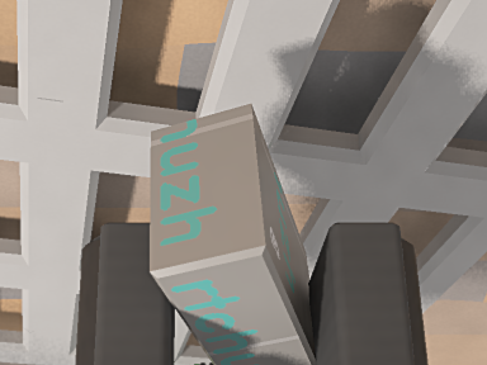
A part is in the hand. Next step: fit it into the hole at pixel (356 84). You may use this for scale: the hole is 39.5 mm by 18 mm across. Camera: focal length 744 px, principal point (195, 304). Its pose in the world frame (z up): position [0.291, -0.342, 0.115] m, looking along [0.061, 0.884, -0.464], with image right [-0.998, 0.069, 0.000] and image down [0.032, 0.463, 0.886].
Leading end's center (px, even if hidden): (236, 194)
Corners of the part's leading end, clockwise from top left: (157, 130), (247, 104), (300, 247), (227, 263)
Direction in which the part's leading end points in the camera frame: [-0.03, -0.84, 0.55]
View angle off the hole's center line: 47.1 degrees
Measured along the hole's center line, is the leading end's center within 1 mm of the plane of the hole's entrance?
No
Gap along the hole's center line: 27.6 mm
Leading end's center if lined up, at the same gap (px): (372, 209)
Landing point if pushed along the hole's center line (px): (232, 68)
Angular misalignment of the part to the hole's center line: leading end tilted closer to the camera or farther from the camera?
Farther
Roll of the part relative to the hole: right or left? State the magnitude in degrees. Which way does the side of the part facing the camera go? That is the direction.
Left, 30.1 degrees
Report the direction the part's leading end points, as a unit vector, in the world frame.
[0.03, 0.10, -0.99]
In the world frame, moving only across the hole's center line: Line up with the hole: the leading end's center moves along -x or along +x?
-x
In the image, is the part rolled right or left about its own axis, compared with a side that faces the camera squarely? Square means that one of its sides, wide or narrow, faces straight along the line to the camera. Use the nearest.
Left
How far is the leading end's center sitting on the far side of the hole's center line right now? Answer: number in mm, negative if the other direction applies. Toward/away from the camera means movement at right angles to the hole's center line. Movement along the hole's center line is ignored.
-8.0
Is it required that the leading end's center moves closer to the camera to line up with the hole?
No
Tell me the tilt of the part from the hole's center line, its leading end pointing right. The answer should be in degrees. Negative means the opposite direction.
-2.5
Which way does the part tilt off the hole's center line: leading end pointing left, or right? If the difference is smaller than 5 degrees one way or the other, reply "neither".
neither
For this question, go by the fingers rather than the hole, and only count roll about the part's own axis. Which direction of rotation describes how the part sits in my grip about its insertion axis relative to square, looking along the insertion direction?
Counterclockwise
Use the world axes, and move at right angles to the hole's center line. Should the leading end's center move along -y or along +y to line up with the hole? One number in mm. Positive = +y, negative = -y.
5.6
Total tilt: 5.8 degrees
